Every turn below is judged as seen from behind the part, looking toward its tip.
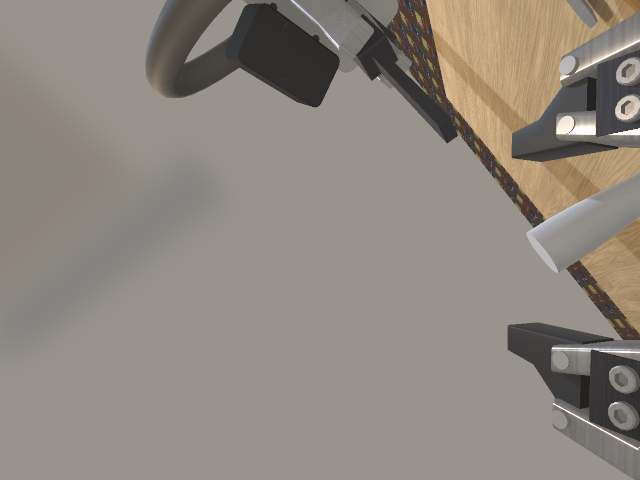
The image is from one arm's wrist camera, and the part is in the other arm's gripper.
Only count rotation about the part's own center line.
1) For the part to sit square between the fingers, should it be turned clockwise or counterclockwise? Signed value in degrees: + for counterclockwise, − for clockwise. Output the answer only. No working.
-17
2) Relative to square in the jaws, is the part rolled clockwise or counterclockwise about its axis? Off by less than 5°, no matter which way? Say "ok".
Counterclockwise
